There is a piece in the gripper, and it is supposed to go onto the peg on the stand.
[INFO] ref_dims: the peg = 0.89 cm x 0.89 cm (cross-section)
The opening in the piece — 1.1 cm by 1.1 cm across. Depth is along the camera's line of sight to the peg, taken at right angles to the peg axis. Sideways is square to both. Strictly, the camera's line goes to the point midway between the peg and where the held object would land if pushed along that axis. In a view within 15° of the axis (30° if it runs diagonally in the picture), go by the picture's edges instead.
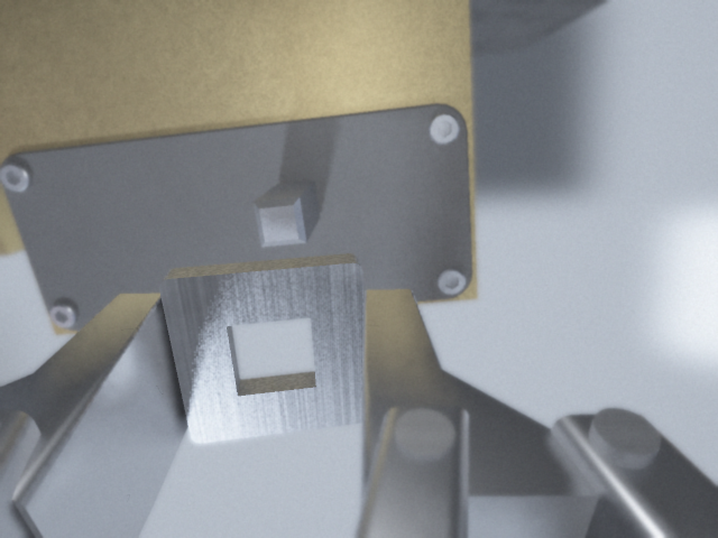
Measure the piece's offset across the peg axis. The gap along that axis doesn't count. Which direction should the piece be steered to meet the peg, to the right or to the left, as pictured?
It should be steered to the left.

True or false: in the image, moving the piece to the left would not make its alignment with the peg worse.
True

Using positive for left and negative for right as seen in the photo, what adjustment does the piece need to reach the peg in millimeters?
+9 mm

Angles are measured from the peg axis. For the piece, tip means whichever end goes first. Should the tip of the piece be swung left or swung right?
It should be swung right.

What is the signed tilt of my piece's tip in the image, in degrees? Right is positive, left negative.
-10°

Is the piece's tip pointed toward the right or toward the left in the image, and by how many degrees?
Toward the left, 10°

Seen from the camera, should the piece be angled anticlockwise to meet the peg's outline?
Yes

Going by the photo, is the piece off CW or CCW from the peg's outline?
It's off 4° CW.

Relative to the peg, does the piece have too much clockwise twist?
Yes.

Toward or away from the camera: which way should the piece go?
Toward the camera
